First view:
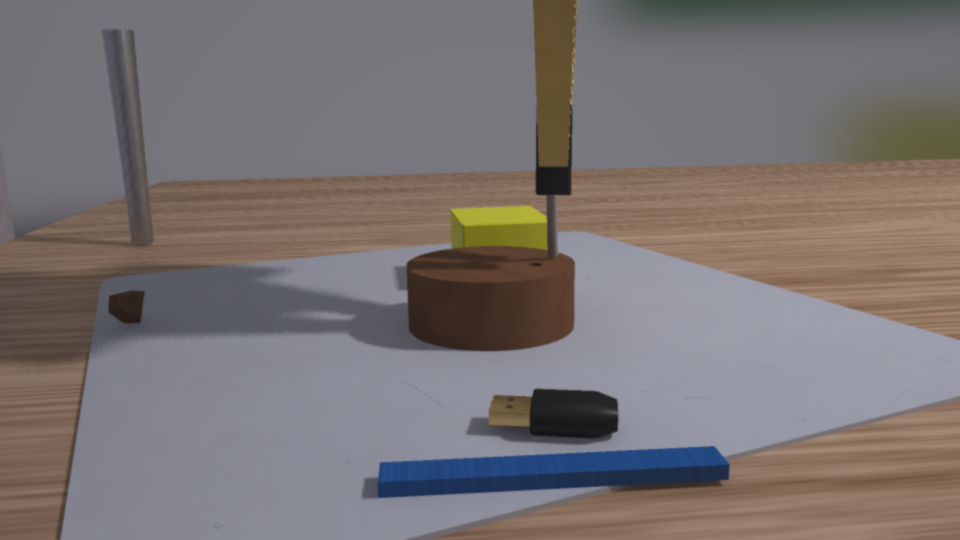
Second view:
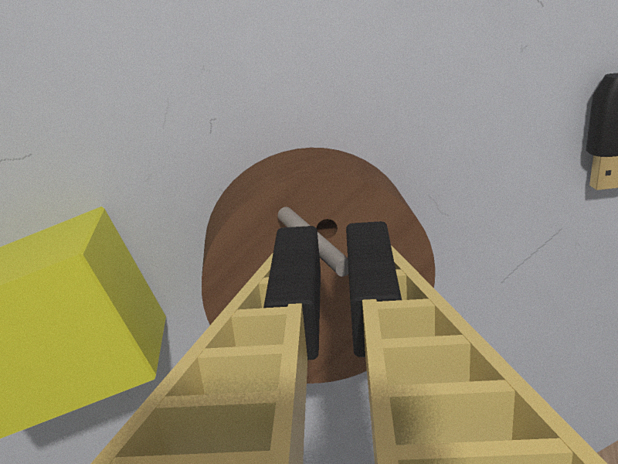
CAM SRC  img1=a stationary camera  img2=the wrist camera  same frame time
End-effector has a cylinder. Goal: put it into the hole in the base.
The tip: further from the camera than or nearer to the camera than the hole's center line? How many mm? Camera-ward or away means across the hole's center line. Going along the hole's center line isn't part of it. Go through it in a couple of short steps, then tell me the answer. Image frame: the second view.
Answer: The second view: tip at (285, 214), hole at (326, 228)
The first view: tip at (552, 254), hole at (535, 264)
Let g be the gap along the axis, d the offset away from the second view's camera, and s the offset to the right in the second view
s ≈ -10.2 mm
In the second view it looks -7.5 mm out along the axis: 0.43 g + 0.9 d + 0.06 s = -7.5
In the first view it looks 4.1 mm out along the axis: 0.98 g - 0.02 d - 0.22 s = 4.1
Solving: g = 1.7 mm, d = -8.5 mm
Final answer: nearer, 8.5 mm

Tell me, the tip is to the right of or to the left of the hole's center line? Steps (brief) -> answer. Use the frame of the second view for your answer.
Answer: Tip at (285, 214), hole at (326, 228)
Gap along the axis ≈ 1.7 mm
Pushed straight in, it lands at (284, 212)
Its miss has a component of 36.2 px to the left
Scale that way ≈ 3.56 px/mm
Offset = 36.2 / 3.56 = 10.2 mm
Final answer: left

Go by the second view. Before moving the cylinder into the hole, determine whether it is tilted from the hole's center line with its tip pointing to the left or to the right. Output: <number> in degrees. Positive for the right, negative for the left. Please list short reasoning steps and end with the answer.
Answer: Tip at (285, 214)
30 mm back along its center line: (332, 257)
If it were straight, that would be at (295, 264)
The difference has a component of 38.2 px to the right
At about 4.27 px/mm, that's 38.2 / 4.27 = 8.9 mm
Its tail end leans asin(8.9 / 30) = 17° that way, so its tip points to the left
Final answer: -17
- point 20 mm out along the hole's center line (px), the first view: (535, 215)
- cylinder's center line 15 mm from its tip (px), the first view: (552, 223)
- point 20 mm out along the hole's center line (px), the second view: (337, 260)
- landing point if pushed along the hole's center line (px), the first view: (552, 258)
